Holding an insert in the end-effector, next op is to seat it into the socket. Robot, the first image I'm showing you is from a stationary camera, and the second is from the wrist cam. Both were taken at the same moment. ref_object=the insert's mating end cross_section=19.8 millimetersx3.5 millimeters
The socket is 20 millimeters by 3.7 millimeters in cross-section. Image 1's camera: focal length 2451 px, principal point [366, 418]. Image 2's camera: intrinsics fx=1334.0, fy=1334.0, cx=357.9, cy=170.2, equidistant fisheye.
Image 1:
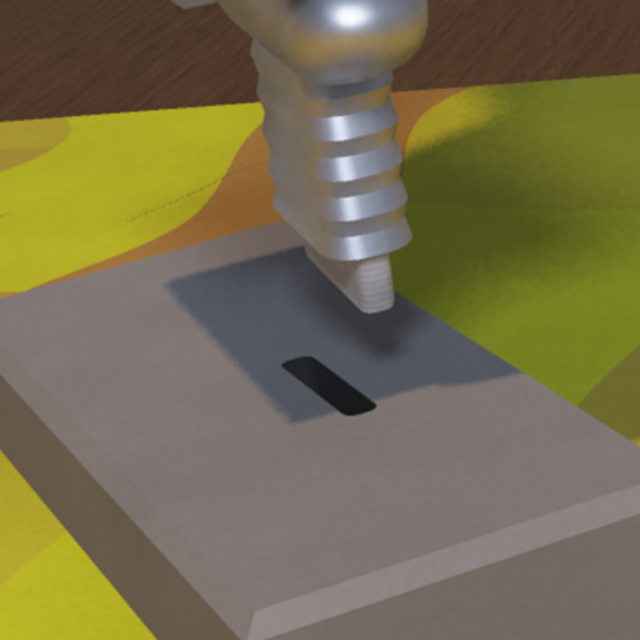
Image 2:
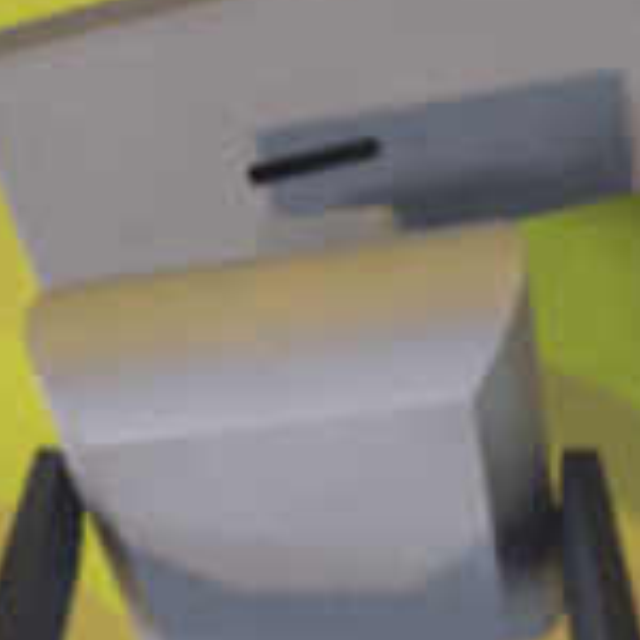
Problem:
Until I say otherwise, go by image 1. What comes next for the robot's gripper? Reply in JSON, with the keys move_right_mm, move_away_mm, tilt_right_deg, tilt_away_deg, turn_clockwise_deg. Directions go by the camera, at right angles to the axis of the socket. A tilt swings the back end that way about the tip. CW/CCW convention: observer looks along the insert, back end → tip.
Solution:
{"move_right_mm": -4.1, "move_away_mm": -1.4, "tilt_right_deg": -2, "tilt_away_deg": 5, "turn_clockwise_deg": -3}
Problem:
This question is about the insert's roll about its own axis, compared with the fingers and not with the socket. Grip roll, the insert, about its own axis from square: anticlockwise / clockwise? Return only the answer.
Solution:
anticlockwise
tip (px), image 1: [349, 279]
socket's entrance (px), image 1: [327, 385]
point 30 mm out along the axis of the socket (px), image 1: [279, 109]
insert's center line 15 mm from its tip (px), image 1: [331, 143]
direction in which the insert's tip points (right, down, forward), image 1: [0.12, 0.89, 0.45]
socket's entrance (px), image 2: [314, 161]
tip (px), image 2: [325, 222]
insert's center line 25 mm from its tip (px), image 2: [320, 325]
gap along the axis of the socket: 11 mm
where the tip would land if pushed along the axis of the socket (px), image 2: [321, 187]
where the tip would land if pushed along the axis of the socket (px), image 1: [365, 373]
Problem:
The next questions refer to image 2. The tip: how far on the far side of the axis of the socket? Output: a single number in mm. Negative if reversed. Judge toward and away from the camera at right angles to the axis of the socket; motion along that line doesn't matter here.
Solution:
4
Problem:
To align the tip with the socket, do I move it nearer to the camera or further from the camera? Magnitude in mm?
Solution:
4 mm nearer
